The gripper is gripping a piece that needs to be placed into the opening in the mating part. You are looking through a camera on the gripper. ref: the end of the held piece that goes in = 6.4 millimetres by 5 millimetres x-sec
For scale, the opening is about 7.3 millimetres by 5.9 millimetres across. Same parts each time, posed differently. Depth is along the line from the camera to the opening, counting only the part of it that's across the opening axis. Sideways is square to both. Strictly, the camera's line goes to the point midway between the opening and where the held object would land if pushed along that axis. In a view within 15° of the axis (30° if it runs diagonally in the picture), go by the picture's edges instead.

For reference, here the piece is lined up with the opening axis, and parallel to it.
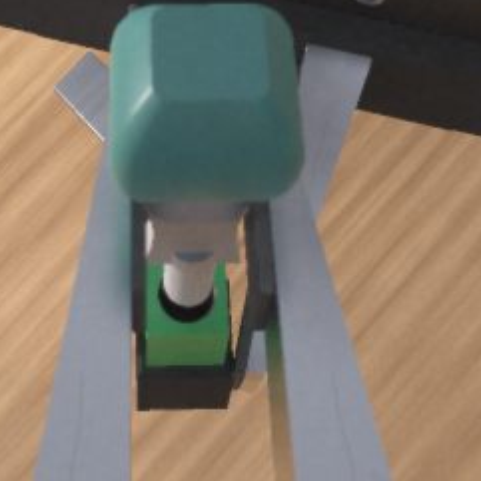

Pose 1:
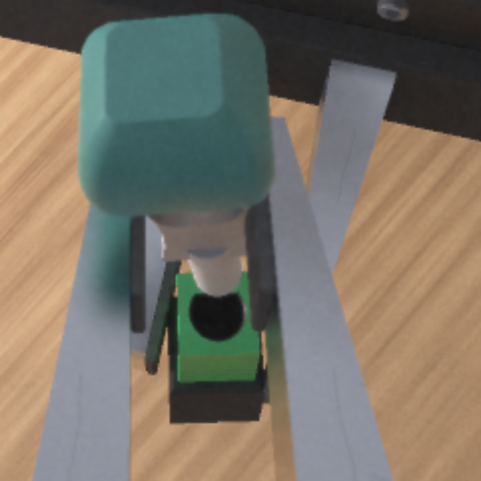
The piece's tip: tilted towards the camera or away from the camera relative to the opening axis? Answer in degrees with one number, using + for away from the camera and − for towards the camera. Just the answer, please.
3

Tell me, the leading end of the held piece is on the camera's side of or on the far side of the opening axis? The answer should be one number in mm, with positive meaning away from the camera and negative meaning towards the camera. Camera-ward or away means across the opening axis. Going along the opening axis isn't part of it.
2.5
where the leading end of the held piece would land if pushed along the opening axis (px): (216, 292)

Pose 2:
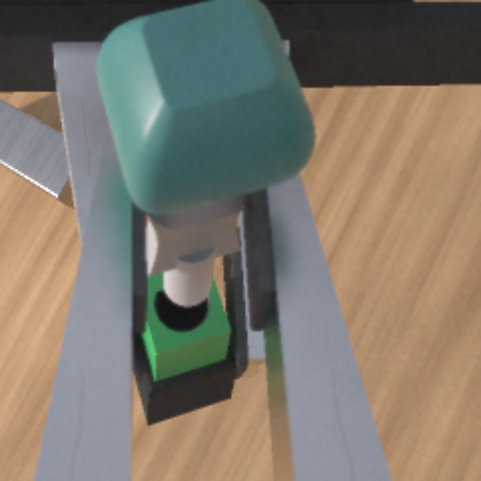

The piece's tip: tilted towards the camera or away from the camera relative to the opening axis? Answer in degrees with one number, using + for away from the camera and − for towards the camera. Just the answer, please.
0

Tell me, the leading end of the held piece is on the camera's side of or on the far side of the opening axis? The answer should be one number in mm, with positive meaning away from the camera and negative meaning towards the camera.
-1.2
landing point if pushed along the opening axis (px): (184, 312)

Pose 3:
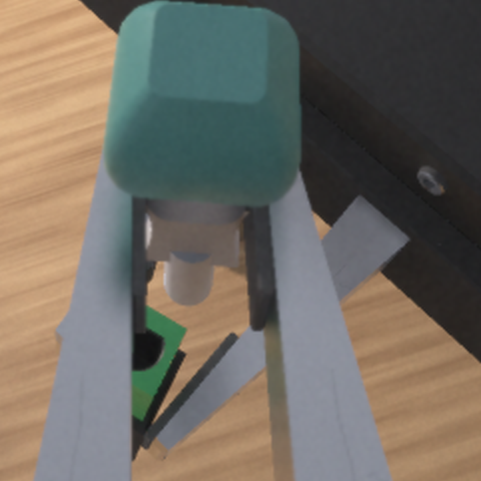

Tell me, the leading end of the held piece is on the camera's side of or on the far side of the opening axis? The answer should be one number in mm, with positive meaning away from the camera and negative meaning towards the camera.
2.4
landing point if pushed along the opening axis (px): (165, 336)

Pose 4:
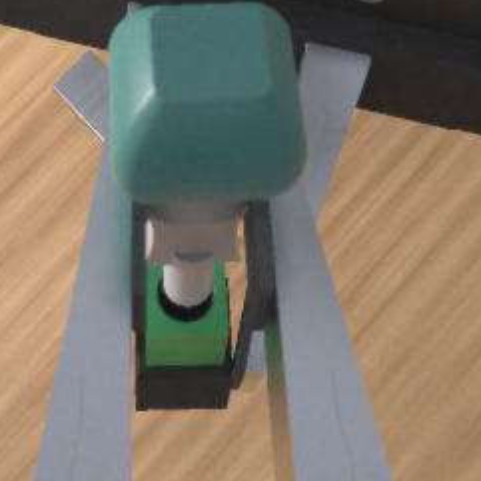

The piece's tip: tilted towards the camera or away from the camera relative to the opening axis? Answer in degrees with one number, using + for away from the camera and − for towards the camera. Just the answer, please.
0

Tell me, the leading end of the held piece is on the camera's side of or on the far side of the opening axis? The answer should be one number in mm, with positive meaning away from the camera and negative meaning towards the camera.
0.2
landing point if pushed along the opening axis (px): (186, 290)

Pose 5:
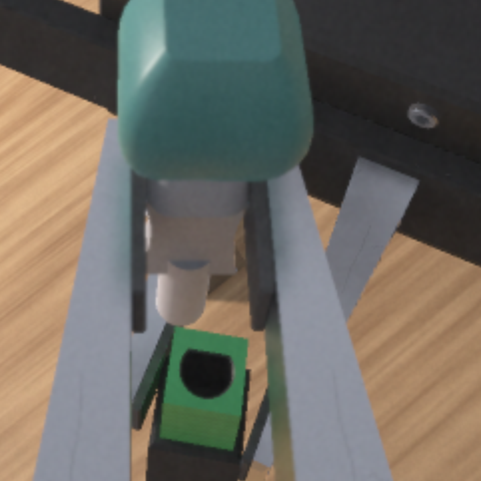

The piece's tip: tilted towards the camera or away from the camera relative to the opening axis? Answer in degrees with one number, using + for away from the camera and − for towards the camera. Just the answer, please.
0
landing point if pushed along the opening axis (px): (173, 365)

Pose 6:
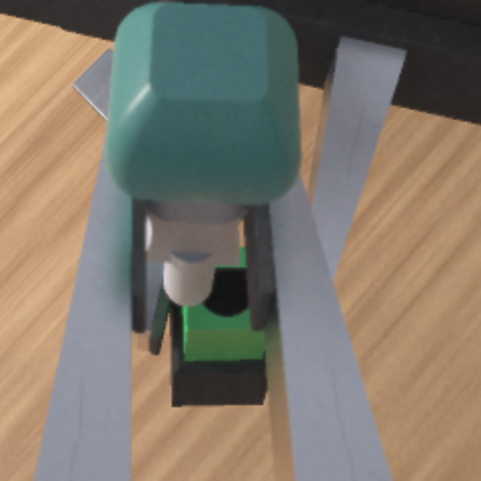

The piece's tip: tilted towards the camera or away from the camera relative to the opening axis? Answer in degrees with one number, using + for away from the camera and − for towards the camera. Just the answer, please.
0

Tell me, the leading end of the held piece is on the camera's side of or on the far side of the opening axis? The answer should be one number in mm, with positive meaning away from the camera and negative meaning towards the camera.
-0.8
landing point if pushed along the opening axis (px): (187, 287)
